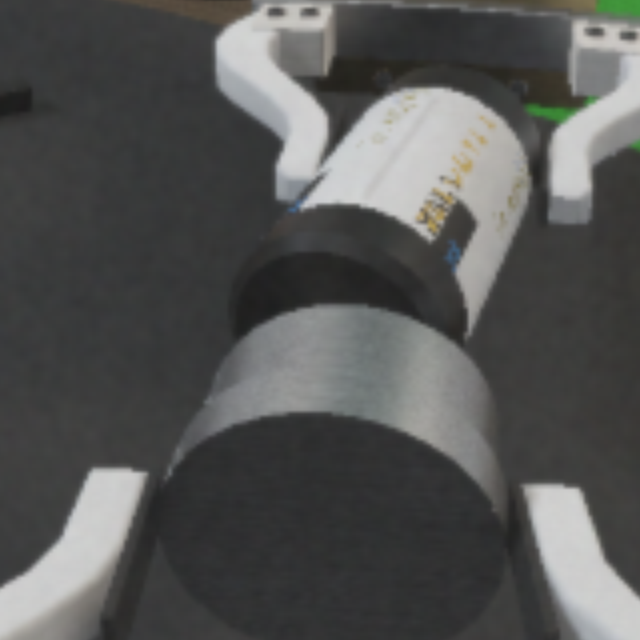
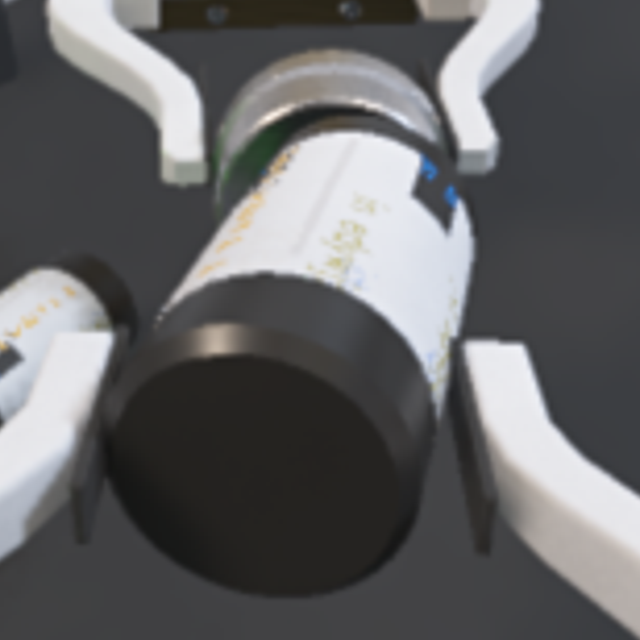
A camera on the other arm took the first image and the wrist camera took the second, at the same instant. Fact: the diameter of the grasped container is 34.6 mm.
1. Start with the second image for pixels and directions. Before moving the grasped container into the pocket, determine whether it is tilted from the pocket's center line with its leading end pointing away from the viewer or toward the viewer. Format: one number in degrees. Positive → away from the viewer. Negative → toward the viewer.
2
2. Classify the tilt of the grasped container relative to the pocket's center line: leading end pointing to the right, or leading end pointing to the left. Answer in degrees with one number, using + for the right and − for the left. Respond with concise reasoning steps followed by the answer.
Leading end at (365, 217)
50 mm back along its center line: (296, 379)
If it were straight, that would be at (385, 388)
The difference has a component of 87.7 px to the left
At about 8.54 px/mm, that's 87.7 / 8.54 = 10.3 mm
Its tail end leans asin(10.3 / 50) = 12° that way, so its leading end points to the right
Answer: 12
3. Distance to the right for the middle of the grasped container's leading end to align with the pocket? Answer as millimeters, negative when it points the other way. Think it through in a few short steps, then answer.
Leading end at (365, 217), pocket at (333, 213)
Gap along the axis ≈ 12.2 mm
Pushed straight in, it lands at (362, 188)
Its miss has a component of 30.7 px to the right
Scale that way ≈ 6.02 px/mm
Offset = 30.7 / 6.02 = 5.1 mm
Answer: -5.1
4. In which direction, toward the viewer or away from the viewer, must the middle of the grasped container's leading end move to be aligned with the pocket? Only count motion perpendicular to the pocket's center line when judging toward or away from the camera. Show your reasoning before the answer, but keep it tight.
The second image: leading end at (365, 217), pocket at (333, 213)
The first image: leading end at (332, 344), pocket at (353, 425)
Let g be the gap along the axis, d the offset away from the second image's camera, and s the offset to the right in the second image
s ≈ 5.1 mm
In the second image it looks 1.0 mm out along the axis: 0.4 g + 0.92 d - 0.03 s = 1.0
In the first image it looks 10.9 mm out along the axis: 0.64 g - 0.77 d - 0.01 s = 10.9
Solving: g = 12.2 mm, d = -4.1 mm
Answer: away
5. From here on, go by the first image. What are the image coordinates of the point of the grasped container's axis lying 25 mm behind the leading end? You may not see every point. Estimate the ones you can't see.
(385, 258)
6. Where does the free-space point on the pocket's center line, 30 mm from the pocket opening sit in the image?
(376, 305)
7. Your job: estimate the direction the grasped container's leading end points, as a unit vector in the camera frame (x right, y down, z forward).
[-0.36, 0.62, -0.70]
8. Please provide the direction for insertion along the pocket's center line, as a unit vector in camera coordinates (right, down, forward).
[-0.16, 0.65, -0.75]
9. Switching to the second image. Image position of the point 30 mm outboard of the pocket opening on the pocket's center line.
(338, 295)
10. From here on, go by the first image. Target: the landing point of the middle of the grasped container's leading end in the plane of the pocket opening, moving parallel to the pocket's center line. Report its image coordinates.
(320, 396)
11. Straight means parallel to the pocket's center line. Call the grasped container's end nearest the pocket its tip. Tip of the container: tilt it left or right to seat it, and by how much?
Right by 12°
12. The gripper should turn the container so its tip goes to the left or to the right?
So the tip goes to the right.
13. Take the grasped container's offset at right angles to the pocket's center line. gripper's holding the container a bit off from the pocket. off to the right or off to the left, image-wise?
to the left
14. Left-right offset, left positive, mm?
5.2 mm
